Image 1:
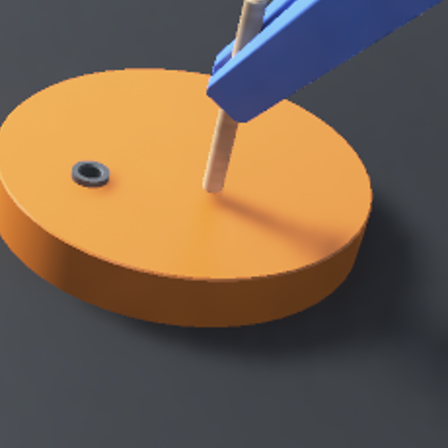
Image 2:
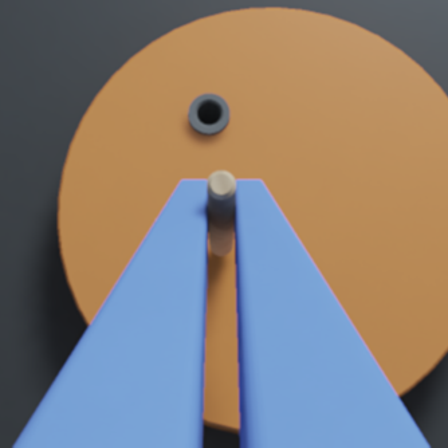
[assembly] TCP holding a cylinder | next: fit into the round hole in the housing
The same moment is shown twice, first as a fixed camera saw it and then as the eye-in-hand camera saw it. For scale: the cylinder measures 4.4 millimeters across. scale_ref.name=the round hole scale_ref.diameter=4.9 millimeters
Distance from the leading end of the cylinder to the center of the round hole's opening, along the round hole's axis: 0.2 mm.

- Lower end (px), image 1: (212, 189)
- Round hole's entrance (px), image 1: (90, 171)
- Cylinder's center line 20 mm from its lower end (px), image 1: (230, 110)
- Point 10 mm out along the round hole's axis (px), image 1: (97, 132)
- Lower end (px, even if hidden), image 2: (221, 245)
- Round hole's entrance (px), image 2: (209, 113)
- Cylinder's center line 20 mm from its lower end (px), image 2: (221, 222)
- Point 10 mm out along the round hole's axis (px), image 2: (208, 96)
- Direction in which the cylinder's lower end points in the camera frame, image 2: [0.00, 0.37, 0.93]
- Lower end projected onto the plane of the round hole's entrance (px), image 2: (221, 245)
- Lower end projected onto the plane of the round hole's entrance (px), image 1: (211, 189)
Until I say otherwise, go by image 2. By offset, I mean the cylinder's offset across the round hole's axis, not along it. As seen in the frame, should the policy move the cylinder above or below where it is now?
Above
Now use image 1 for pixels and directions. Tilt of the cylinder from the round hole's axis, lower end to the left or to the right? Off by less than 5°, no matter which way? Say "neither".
neither
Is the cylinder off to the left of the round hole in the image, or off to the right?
It's off to the right.
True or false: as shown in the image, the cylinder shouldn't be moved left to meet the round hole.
False
